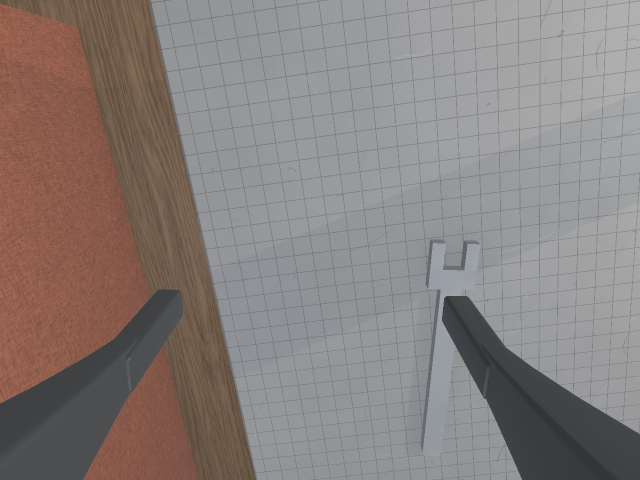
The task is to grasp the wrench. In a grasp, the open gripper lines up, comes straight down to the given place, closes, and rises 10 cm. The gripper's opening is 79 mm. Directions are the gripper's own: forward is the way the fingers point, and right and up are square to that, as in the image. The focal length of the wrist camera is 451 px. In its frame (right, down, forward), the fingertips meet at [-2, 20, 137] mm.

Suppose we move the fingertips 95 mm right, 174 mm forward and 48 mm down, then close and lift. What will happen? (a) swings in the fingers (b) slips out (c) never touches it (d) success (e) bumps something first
d

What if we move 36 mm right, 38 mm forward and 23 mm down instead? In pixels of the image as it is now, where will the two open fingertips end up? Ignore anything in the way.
[305, 316] and [502, 320]

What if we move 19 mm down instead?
[187, 358] and [436, 363]
